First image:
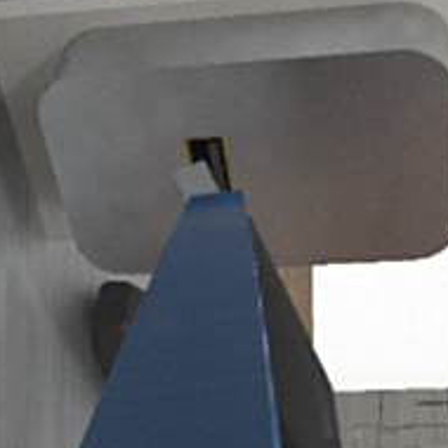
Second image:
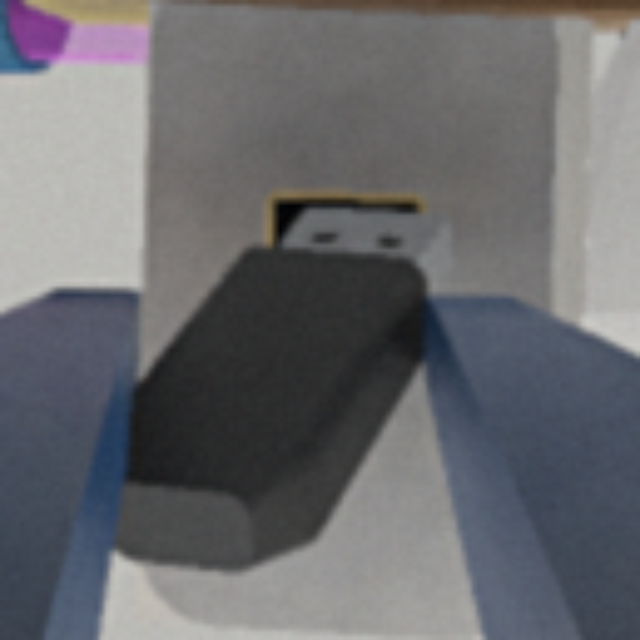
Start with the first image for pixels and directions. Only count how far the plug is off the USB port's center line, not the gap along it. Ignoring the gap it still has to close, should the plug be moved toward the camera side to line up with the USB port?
No

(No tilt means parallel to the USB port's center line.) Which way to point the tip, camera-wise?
Away from the camera.

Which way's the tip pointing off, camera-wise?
Toward the camera.

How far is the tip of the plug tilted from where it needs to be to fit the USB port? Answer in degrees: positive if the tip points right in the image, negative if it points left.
-26°

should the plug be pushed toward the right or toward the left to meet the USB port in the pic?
toward the right

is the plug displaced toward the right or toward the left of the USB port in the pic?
toward the left

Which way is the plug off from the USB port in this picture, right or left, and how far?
Left, 1 mm
